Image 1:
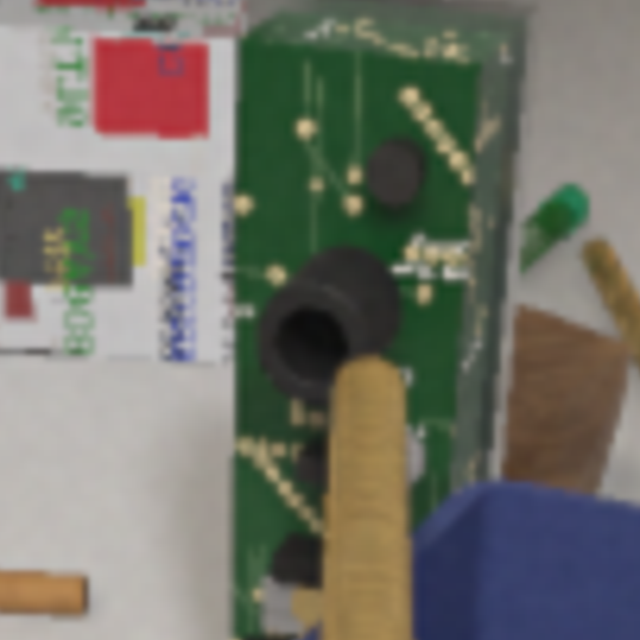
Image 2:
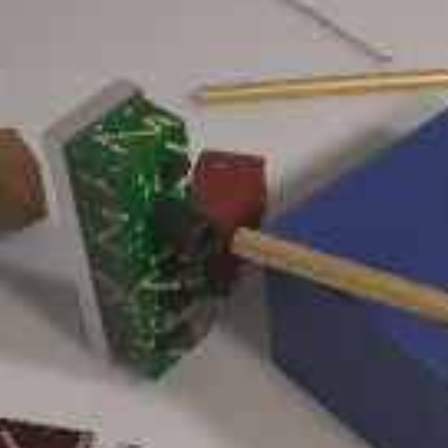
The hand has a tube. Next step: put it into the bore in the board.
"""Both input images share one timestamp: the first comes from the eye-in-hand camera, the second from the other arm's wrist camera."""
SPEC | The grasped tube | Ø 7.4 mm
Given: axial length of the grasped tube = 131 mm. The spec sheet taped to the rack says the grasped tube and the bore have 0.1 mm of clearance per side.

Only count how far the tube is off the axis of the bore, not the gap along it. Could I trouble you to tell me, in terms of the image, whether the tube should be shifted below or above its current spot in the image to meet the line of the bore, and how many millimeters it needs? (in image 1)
Above, 3.0 mm
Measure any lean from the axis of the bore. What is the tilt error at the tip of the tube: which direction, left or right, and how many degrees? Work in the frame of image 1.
Left, 13°
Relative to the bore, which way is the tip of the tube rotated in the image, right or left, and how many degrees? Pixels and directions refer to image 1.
Left, 13 degrees
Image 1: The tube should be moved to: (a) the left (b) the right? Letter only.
a
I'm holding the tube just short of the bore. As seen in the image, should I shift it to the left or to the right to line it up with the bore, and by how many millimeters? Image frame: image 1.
To the left, 7.3 mm
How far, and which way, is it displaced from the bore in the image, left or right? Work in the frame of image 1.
7.3 mm right
